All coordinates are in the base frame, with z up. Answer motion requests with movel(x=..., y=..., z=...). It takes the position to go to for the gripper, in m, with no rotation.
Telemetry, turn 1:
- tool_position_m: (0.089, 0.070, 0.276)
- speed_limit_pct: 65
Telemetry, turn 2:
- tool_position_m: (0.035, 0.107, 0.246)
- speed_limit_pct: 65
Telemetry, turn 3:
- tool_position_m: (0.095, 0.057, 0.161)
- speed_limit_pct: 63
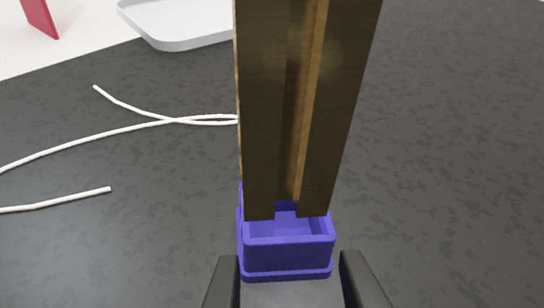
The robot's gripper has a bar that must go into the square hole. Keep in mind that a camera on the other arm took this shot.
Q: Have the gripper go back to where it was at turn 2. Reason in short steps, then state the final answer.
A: Now at (0.095, 0.057, 0.161)
Move by (-0.060, 0.050, 0.085)
x: 0.095 - 0.060 = 0.035
y: 0.057 + 0.050 = 0.107
z: 0.161 + 0.085 = 0.246
Final answer: movel(x=0.035, y=0.107, z=0.246)

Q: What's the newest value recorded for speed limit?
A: 63%

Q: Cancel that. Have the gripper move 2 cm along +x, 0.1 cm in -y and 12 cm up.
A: movel(x=0.115, y=0.056, z=0.281)
